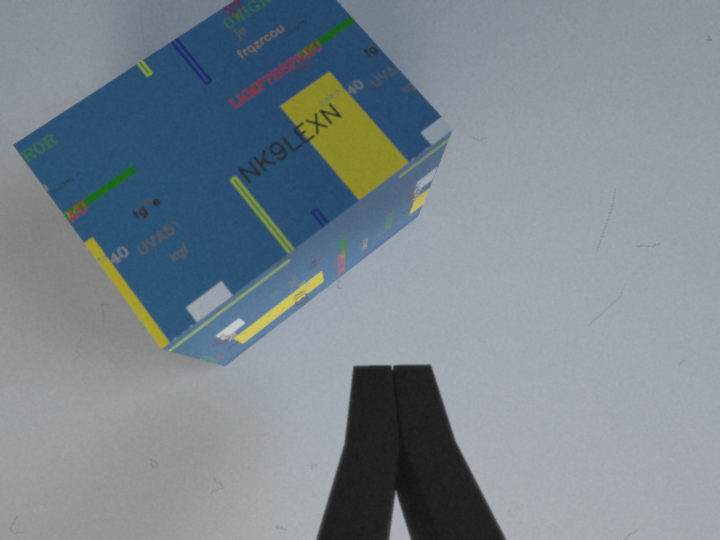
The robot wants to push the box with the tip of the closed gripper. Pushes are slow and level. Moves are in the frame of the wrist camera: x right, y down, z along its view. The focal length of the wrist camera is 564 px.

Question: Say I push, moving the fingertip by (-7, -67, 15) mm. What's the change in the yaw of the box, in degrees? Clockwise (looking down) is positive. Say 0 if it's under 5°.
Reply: -31
